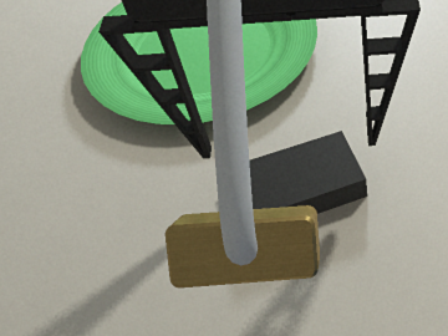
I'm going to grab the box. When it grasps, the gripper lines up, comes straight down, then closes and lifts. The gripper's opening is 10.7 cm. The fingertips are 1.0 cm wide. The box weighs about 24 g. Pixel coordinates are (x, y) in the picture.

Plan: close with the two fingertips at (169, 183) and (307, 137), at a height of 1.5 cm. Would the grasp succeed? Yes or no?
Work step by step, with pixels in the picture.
Way in: clear.
Between the pads: nothing. They close 0.3 cm to the side of it.
Answer: No
